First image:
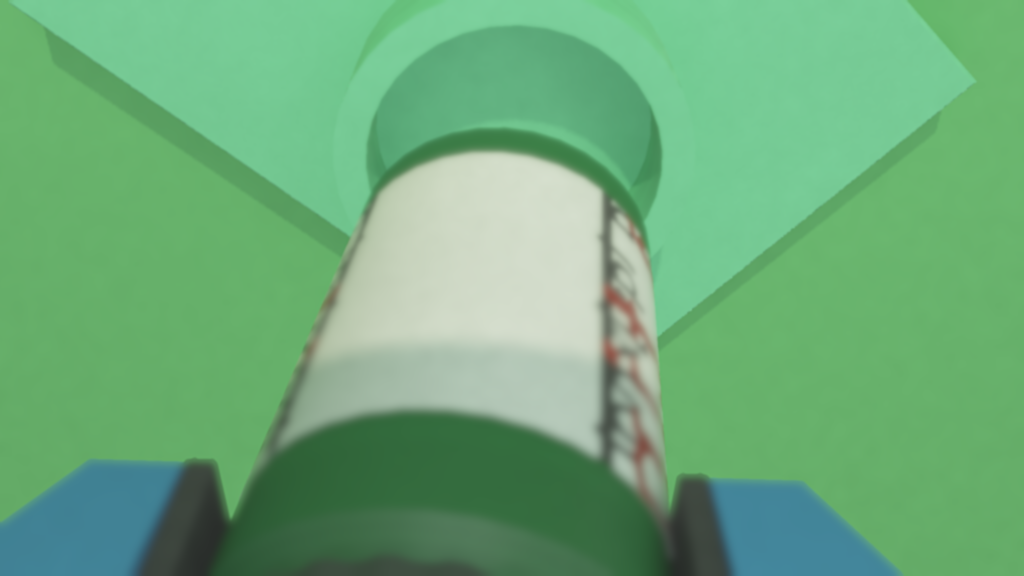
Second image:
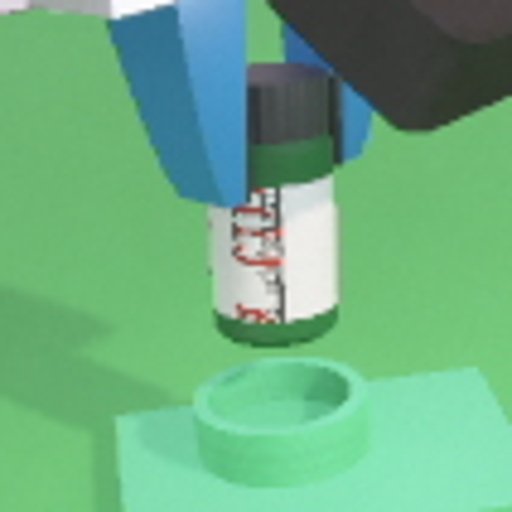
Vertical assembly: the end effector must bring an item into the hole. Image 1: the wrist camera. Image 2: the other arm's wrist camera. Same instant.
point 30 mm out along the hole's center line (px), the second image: [267, 264]
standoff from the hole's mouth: 14.7 mm
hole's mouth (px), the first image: [514, 171]
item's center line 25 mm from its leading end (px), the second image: [271, 215]
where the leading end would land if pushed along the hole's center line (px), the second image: [281, 392]
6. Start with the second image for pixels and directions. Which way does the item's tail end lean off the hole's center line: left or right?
right
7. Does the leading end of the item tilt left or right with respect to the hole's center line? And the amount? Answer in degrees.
2.6° left
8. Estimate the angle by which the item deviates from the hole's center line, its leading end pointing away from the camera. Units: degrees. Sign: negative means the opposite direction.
-4.6
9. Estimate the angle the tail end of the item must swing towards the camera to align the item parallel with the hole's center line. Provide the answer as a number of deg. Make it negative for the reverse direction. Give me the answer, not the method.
4.6
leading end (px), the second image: [275, 329]
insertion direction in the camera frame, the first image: [0.00, -0.58, 0.82]
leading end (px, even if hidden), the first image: [504, 247]
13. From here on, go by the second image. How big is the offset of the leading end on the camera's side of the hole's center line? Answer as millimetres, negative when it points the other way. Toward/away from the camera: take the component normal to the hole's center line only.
-0.8
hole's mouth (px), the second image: [279, 394]
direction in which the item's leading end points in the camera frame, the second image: [0.00, 0.93, 0.36]
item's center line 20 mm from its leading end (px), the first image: [479, 400]
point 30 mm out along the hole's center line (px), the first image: [516, 354]
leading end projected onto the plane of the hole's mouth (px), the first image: [505, 171]
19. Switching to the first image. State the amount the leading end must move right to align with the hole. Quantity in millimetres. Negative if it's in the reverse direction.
0.9
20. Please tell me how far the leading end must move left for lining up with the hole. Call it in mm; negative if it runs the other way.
-0.9
